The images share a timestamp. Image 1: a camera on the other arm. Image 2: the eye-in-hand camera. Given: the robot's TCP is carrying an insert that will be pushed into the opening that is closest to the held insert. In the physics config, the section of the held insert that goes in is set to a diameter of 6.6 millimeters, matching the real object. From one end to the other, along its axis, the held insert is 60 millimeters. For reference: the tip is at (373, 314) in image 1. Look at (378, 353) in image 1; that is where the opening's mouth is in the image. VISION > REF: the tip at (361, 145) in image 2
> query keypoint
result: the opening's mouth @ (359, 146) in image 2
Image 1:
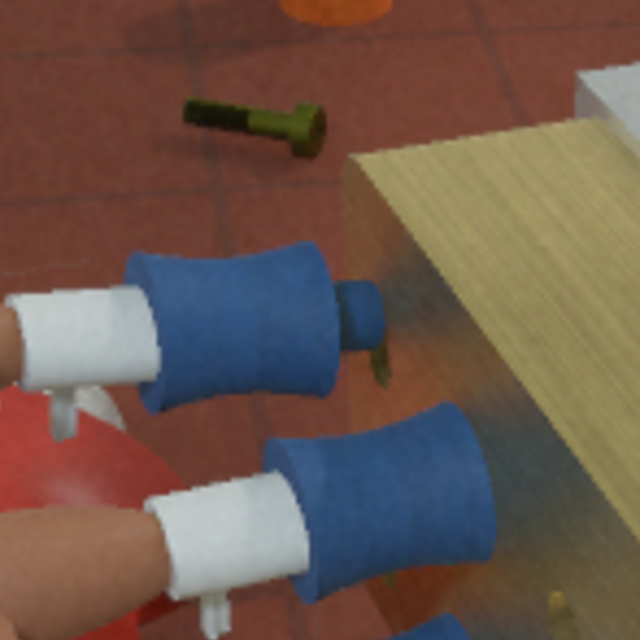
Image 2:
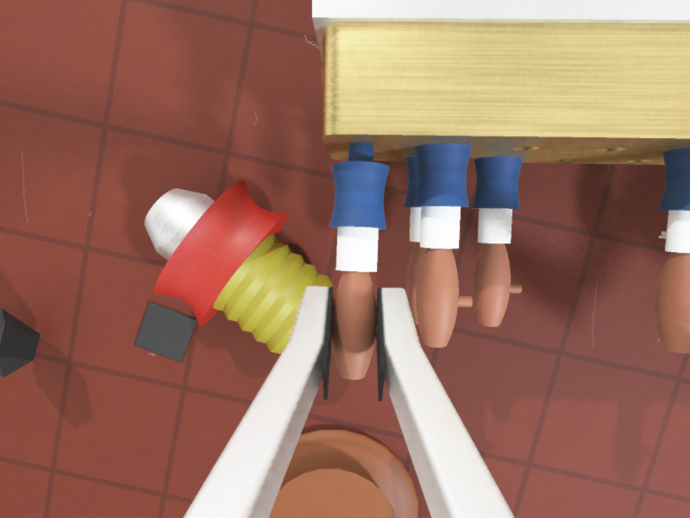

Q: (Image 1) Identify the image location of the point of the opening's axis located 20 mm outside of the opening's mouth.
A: (170, 394)
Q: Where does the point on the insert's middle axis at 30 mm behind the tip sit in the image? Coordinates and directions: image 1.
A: (47, 341)
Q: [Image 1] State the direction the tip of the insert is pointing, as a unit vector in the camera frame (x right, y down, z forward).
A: [0.90, -0.12, 0.42]
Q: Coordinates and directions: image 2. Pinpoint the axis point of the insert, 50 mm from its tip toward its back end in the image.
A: (353, 337)
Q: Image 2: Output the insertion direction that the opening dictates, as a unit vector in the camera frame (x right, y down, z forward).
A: [0.02, -0.99, -0.11]
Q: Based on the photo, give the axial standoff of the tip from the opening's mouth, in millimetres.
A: 0.5 mm
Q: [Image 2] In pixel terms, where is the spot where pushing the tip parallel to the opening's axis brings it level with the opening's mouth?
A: (361, 143)
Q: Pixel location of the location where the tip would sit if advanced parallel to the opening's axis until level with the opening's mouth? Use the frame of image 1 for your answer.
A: (378, 313)
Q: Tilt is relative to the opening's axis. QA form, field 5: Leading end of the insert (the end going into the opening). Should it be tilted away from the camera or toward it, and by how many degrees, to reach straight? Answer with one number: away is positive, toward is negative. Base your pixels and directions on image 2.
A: -6°
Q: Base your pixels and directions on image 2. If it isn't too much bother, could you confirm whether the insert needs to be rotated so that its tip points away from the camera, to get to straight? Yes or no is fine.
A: No
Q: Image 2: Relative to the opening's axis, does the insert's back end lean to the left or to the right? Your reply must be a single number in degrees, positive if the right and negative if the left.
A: -1
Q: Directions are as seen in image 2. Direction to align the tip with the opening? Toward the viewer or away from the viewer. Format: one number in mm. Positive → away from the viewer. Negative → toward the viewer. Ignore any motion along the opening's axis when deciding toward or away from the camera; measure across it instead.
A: 4.6
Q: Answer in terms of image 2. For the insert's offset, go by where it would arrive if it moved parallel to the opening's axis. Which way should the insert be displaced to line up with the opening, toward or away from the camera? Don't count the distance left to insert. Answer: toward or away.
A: away
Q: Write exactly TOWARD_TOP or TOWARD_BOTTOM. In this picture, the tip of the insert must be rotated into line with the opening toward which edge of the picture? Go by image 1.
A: TOWARD_TOP
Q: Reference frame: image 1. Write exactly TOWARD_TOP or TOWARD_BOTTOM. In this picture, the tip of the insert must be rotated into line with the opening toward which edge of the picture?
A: TOWARD_TOP
